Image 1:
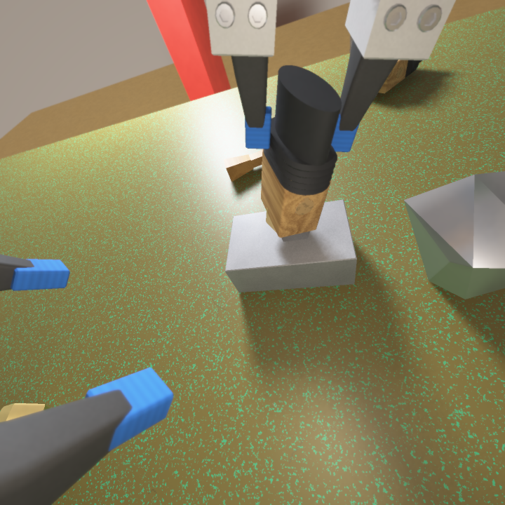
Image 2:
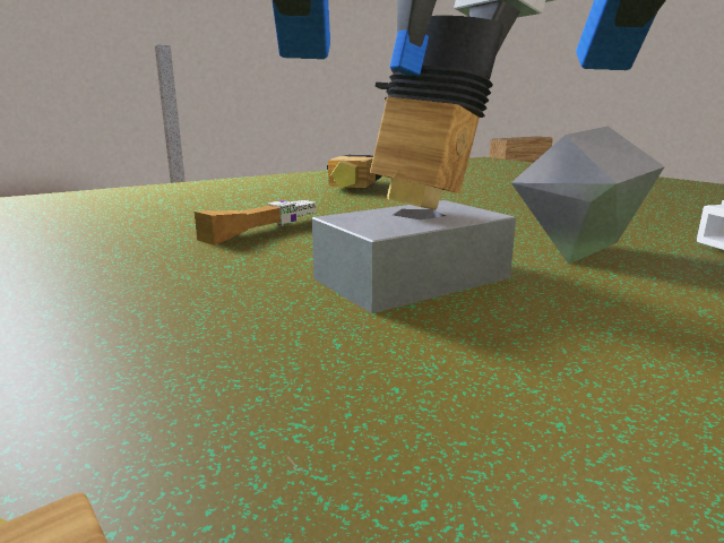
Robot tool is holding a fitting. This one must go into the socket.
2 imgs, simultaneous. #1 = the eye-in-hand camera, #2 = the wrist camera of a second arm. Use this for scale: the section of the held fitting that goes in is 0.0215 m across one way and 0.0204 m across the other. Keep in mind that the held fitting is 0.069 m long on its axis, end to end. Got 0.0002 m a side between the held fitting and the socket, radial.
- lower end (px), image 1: (285, 223)
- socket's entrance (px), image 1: (294, 227)
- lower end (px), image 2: (409, 204)
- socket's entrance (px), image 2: (418, 213)
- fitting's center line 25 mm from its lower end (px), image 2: (424, 141)
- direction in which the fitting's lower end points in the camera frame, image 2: [-0.22, 0.96, 0.17]
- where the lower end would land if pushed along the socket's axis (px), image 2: (409, 214)
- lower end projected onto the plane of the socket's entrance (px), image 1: (286, 228)

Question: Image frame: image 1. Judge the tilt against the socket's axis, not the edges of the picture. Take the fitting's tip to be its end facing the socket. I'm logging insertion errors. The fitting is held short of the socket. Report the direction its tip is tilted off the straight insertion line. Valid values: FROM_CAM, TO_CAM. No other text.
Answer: FROM_CAM

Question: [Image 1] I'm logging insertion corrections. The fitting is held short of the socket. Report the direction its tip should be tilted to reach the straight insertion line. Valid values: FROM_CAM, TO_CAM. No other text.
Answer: TO_CAM

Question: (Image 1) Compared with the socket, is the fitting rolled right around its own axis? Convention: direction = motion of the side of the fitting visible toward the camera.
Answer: yes

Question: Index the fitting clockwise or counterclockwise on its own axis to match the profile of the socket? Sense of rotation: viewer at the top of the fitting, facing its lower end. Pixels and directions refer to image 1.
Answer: clockwise

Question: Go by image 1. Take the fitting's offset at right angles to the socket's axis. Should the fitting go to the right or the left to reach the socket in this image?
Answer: The right

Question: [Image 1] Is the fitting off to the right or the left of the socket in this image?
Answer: The left

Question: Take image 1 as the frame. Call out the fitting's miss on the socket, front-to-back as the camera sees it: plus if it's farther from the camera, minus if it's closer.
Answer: +1.0 mm

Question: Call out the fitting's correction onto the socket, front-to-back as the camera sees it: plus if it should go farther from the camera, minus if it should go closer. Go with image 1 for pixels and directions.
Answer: -1.0 mm
